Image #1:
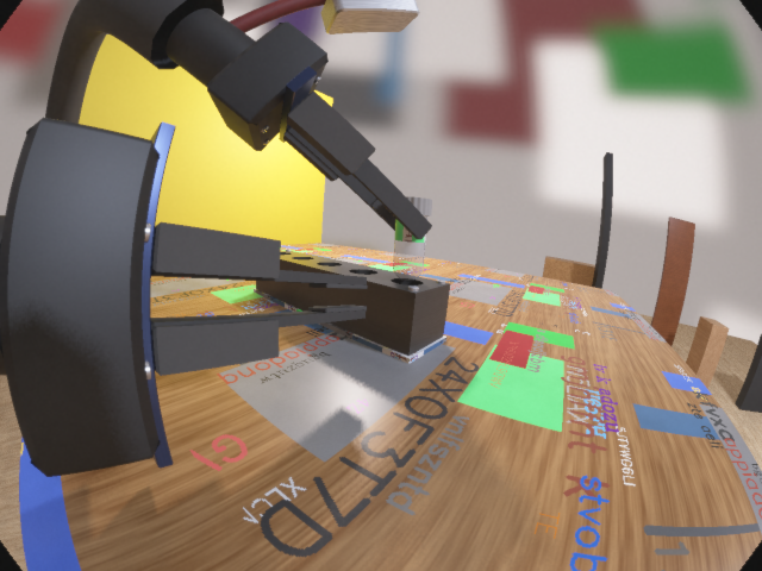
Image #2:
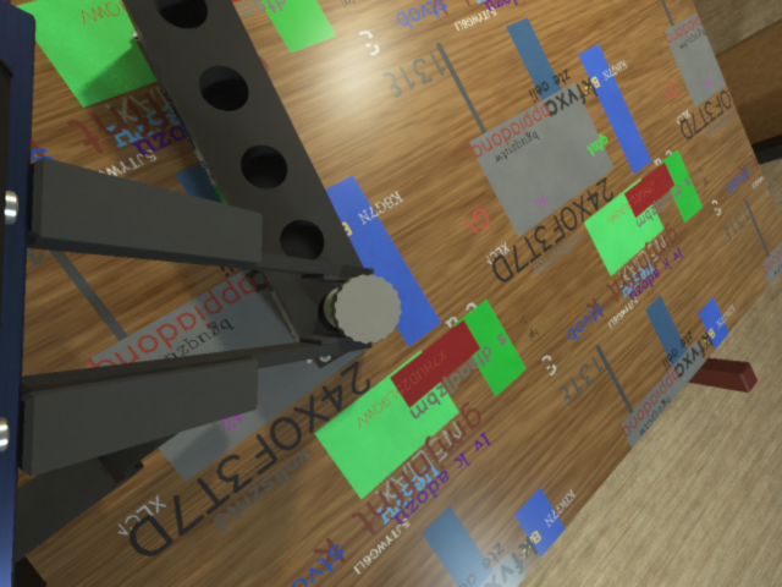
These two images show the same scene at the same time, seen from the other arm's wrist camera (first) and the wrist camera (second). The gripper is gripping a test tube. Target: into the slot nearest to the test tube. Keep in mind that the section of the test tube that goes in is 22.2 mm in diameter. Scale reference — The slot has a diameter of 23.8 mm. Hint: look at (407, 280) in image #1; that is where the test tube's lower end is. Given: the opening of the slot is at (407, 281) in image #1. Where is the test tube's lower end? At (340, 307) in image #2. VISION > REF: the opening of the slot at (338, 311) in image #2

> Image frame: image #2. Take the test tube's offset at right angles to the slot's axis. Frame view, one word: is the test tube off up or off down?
up
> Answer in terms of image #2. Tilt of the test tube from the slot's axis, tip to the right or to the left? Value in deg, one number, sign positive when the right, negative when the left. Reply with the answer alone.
1
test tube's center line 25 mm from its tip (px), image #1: (409, 246)
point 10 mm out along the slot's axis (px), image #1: (408, 268)
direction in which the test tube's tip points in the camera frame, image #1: [-0.06, 0.97, 0.24]
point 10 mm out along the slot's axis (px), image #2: (342, 311)
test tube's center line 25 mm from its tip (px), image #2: (350, 307)
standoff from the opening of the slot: 0.2 mm
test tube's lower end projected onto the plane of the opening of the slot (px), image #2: (340, 307)
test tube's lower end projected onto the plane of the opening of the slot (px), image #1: (407, 280)
